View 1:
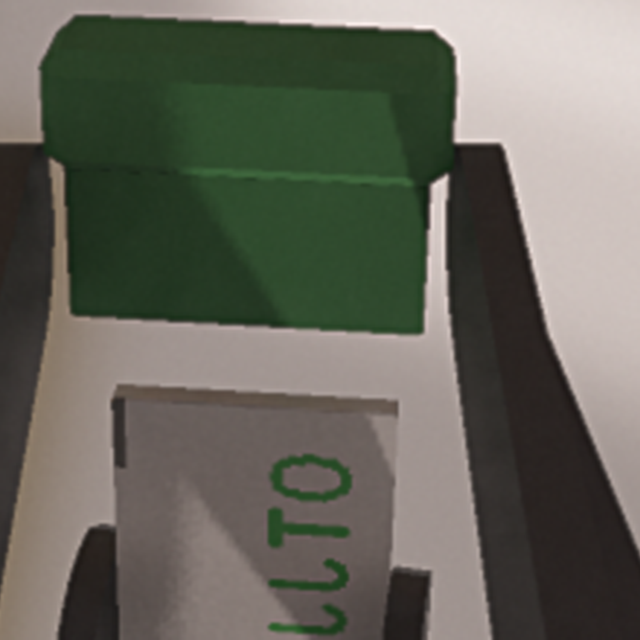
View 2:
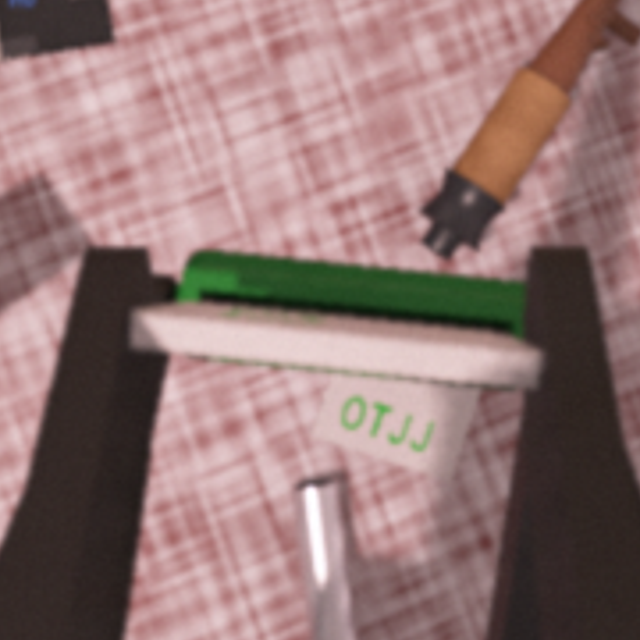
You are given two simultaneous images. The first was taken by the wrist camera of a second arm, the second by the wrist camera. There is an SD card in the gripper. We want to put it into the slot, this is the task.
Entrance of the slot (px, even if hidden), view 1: [248, 305]
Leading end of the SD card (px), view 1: [254, 398]
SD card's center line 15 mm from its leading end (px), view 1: [254, 539]
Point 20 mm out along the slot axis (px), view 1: [247, 500]
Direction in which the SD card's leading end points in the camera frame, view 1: [0.01, -0.93, -0.36]
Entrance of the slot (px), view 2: [355, 326]
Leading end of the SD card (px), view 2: [345, 332]
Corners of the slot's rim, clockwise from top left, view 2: [199, 288], [514, 320], [510, 363], [194, 331]
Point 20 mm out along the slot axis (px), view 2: [351, 336]
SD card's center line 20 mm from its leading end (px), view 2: [340, 342]
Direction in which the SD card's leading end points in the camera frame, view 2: [-0.04, 0.16, 0.99]
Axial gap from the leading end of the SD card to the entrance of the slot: 9.0 mm
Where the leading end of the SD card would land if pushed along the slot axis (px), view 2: [347, 327]
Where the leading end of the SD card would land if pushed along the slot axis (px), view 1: [255, 307]
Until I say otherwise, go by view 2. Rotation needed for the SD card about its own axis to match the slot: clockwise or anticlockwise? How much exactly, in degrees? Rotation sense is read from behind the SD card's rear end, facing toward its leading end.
0 deg
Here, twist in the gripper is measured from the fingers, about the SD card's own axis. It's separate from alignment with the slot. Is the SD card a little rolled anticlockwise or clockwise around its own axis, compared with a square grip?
Clockwise
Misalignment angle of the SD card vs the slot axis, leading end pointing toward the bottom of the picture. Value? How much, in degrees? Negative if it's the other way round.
0
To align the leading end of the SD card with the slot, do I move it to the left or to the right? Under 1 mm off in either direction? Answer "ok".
ok
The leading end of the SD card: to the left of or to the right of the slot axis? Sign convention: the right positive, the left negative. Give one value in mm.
-0.6
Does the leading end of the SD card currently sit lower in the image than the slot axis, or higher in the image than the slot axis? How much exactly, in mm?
0.2 mm lower
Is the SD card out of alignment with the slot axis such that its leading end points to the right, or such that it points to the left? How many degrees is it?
0 deg
